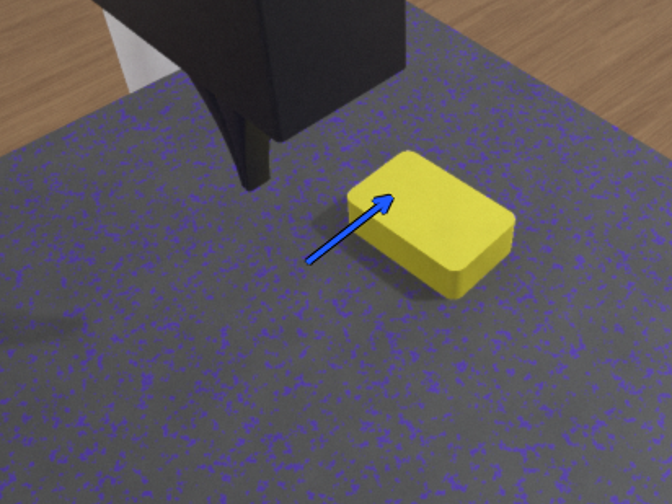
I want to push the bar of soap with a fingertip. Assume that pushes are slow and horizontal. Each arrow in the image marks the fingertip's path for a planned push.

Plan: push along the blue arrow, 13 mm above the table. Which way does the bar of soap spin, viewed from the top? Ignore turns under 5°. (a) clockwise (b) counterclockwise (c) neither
a
